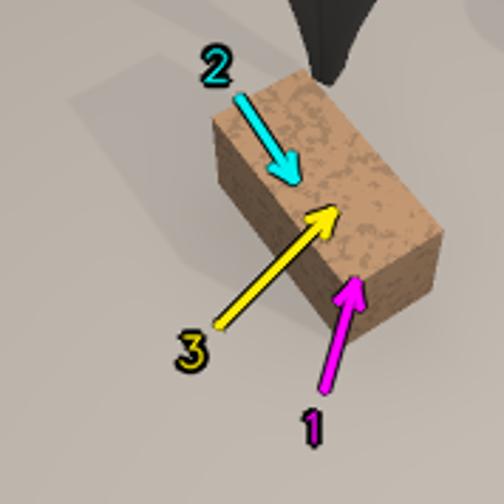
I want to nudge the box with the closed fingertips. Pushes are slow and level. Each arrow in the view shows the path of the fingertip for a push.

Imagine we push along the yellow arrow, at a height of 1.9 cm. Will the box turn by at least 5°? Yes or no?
Yes
